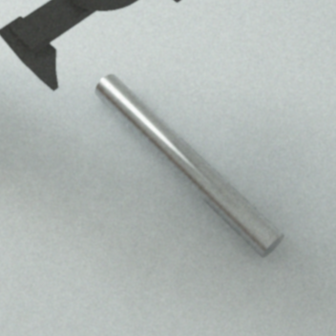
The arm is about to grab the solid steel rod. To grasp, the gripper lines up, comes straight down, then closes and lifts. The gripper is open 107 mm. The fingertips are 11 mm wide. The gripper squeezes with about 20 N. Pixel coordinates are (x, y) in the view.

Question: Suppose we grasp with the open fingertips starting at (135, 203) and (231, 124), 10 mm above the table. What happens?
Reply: It's held firmly, and lifts cleanly.
